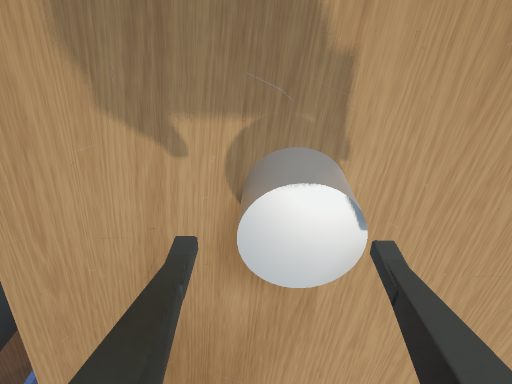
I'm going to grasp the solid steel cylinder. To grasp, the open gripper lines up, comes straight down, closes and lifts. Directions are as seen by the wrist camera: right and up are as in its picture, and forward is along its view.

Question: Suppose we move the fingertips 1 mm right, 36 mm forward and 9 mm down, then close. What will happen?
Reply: It slips out of the fingers as they lift.
